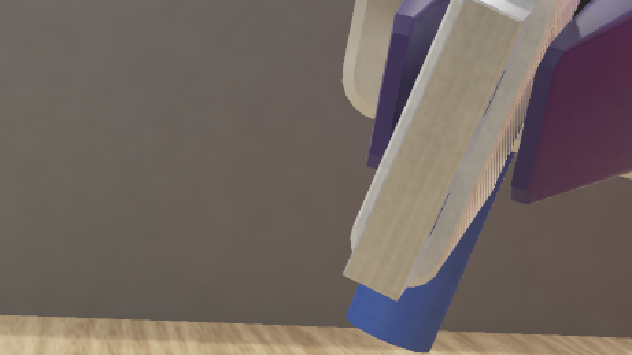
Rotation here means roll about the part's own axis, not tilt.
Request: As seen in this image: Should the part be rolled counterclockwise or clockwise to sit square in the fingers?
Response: counterclockwise
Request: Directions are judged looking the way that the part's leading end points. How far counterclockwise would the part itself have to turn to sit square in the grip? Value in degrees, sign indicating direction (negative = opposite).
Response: -13
